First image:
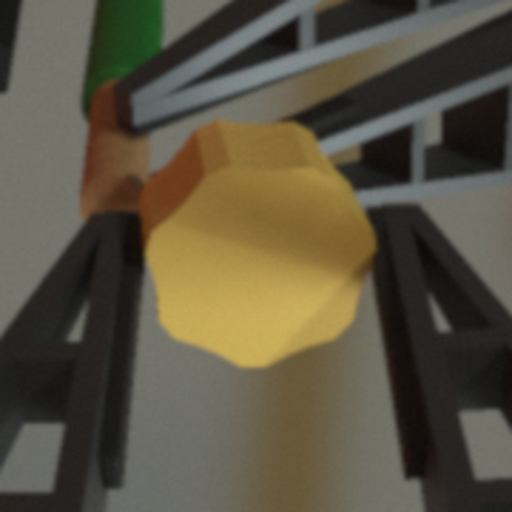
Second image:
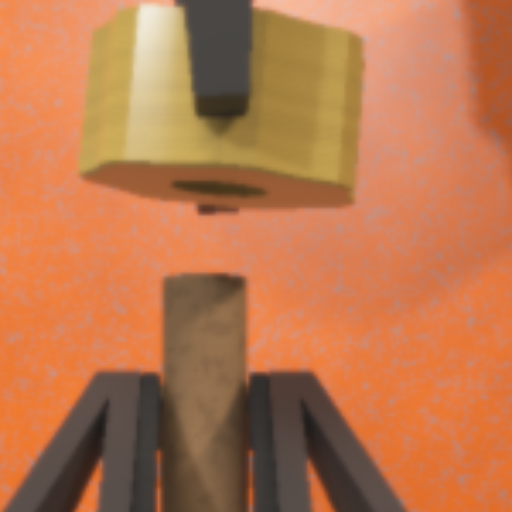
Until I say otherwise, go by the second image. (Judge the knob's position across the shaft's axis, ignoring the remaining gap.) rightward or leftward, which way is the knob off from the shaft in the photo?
rightward
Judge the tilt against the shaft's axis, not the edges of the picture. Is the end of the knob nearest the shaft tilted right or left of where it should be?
left
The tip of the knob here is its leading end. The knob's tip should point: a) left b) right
b
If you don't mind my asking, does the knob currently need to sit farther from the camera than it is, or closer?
farther
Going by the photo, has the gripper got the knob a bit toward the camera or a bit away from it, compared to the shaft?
A bit toward the camera, 16.7 mm.
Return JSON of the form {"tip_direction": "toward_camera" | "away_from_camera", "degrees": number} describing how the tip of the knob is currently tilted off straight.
{"tip_direction": "away_from_camera", "degrees": 4}
